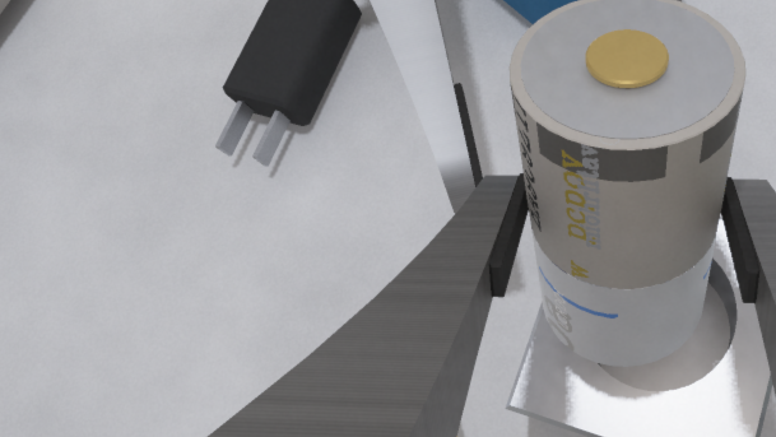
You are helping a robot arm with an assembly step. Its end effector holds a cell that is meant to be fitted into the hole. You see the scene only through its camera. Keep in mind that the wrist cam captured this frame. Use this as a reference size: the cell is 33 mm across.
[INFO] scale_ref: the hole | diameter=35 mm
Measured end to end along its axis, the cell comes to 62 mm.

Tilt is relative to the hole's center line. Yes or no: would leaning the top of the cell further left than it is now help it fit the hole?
yes
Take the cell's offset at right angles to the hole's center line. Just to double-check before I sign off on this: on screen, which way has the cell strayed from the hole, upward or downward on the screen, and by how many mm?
Upward, 1 mm
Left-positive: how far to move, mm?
-7 mm
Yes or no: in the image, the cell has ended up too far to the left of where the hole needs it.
Yes
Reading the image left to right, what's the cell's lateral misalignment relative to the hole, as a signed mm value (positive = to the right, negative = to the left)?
-7 mm
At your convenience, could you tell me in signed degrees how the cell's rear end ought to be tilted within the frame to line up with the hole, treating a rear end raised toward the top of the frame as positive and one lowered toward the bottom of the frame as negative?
-19°
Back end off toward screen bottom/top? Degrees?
Toward screen top, 19°
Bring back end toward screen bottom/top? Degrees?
Toward screen bottom, 19°
